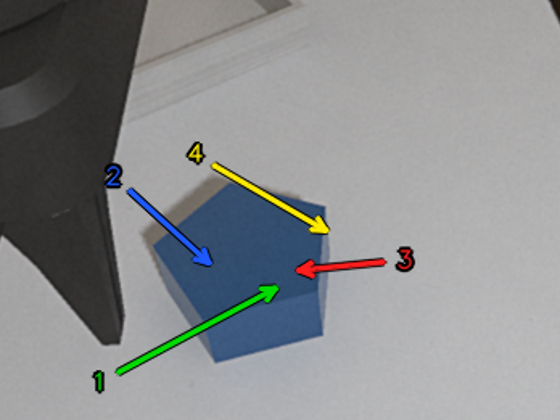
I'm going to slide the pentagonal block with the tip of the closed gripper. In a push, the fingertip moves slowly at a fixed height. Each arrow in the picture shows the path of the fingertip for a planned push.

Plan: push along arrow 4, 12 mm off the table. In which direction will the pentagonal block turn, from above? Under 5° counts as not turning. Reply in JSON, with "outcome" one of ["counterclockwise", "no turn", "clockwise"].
{"outcome": "clockwise"}
